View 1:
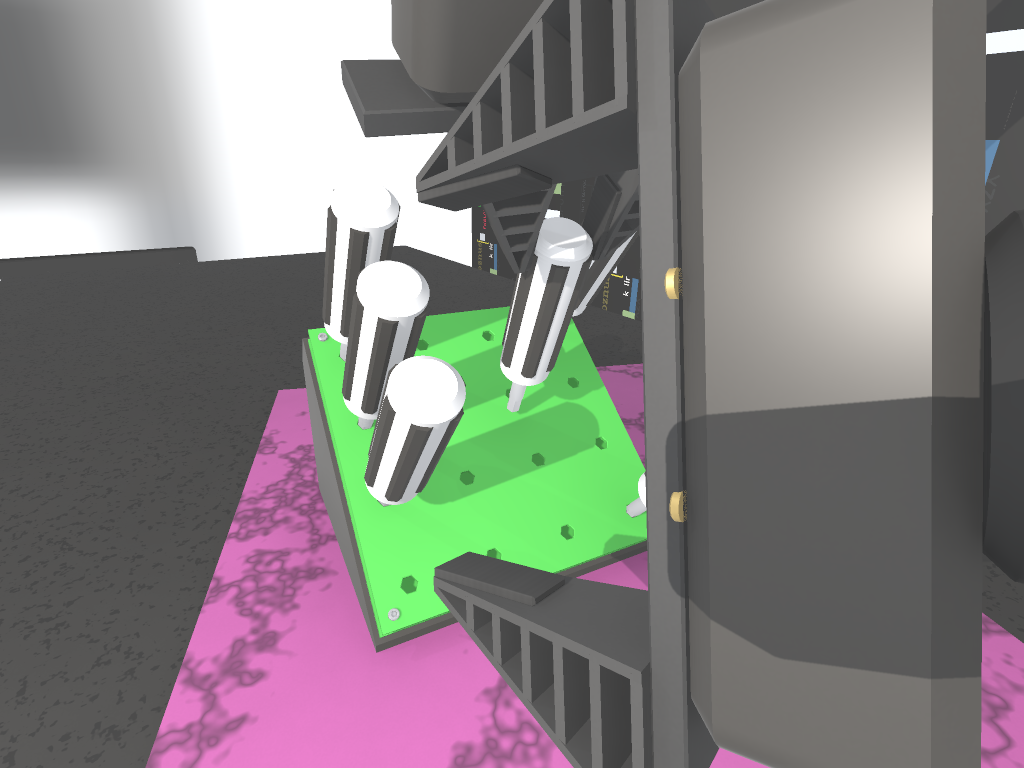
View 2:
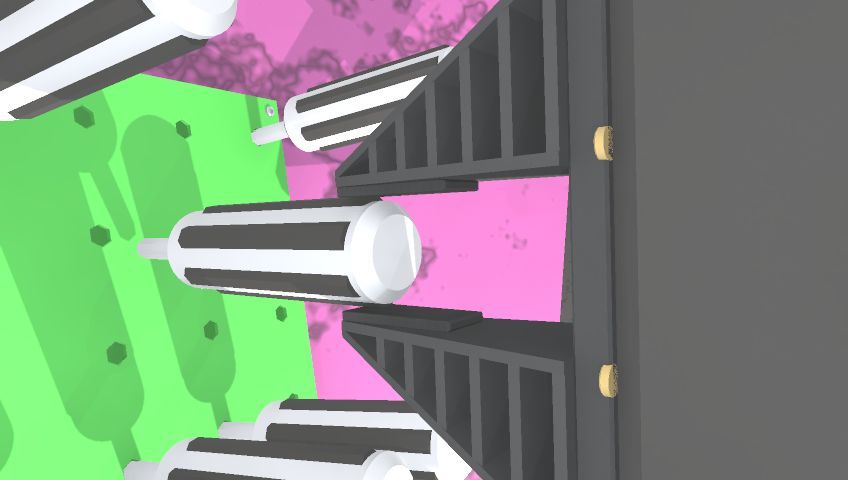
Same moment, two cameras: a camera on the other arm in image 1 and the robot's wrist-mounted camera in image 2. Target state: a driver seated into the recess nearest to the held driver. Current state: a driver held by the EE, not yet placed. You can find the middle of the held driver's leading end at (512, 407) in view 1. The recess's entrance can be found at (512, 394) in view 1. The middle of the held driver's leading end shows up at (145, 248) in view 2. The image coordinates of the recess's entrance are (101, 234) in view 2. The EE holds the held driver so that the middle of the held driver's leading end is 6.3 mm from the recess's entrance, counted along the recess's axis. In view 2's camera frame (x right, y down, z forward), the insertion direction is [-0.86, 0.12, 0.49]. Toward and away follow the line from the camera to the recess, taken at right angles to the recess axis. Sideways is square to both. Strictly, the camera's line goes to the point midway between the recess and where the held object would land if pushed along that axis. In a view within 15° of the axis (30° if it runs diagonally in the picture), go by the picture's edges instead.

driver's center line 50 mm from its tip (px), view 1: (532, 340)
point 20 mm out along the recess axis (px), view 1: (525, 373)
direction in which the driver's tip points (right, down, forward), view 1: [-0.15, 0.60, 0.79]
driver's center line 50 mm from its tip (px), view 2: (240, 249)
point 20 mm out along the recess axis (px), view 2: (141, 226)
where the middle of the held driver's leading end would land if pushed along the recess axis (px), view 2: (133, 250)
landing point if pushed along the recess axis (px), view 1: (509, 413)
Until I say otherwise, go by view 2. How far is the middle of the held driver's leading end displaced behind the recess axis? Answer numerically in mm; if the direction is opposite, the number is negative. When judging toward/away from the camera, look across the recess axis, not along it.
+9
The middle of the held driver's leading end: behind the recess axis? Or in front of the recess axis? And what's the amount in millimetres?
behind, 9 mm
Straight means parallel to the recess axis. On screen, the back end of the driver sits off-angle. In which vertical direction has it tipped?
Down
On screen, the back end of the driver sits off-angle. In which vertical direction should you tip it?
Up
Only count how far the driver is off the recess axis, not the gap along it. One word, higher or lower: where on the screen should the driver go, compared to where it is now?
higher
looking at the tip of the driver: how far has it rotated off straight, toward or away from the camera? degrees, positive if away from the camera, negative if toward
+9°
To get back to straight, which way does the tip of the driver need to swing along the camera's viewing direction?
Toward the camera
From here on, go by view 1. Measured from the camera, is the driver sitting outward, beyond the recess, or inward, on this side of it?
Inward
